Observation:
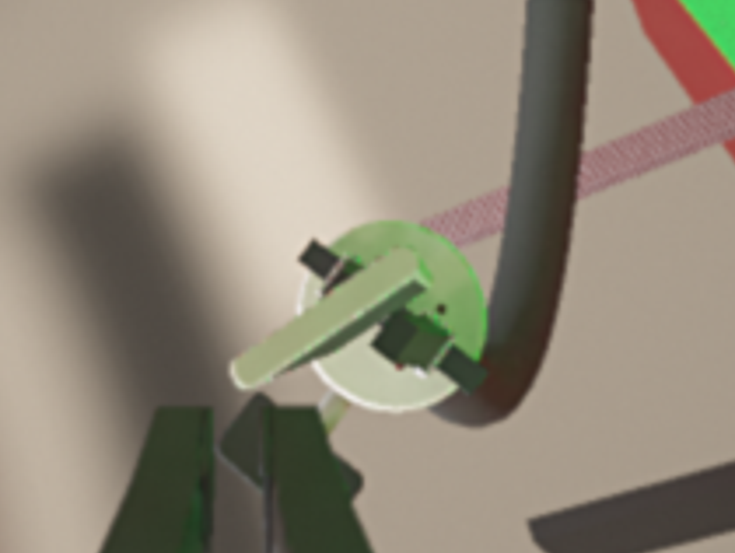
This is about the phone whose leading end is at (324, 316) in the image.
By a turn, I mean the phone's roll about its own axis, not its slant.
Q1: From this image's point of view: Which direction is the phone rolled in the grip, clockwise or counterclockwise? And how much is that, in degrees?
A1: Clockwise, 18 degrees
